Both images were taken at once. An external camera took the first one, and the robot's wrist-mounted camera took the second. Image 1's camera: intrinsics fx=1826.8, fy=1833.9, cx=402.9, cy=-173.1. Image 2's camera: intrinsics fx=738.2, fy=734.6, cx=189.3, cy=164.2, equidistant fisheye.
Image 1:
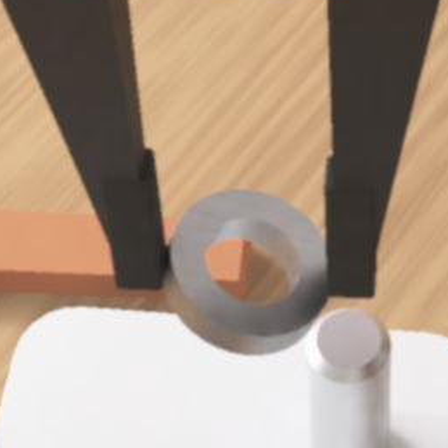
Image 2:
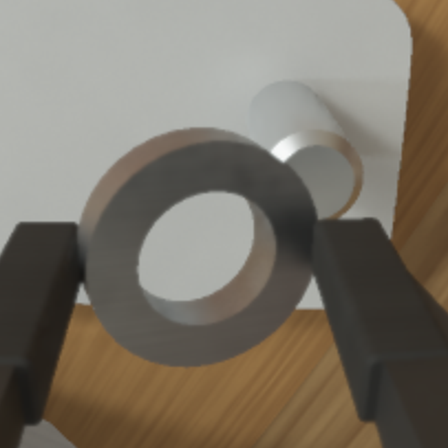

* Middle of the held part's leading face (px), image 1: (242,281)
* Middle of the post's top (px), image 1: (348,339)
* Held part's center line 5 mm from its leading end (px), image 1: (250,265)
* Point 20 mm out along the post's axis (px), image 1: (347,274)
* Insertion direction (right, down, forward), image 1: [-0.01, 0.74, 0.68]
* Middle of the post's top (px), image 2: (315,183)
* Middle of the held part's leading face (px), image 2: (190,240)
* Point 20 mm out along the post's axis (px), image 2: (340,240)
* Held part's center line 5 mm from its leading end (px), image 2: (204,256)
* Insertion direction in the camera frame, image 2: [0.01, -0.32, 0.95]
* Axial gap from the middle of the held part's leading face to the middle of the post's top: 1.77 cm
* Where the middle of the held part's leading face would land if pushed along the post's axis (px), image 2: (191,188)
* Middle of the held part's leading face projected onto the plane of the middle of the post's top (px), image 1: (247,338)
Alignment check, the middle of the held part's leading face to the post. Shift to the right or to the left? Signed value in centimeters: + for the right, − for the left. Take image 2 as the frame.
1.76
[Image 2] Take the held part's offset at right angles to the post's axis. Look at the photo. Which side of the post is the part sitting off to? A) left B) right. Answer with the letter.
A
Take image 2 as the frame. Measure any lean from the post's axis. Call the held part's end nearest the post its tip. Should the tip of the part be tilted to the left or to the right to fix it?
The tip should be tilted to the right.
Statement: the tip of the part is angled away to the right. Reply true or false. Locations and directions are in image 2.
false
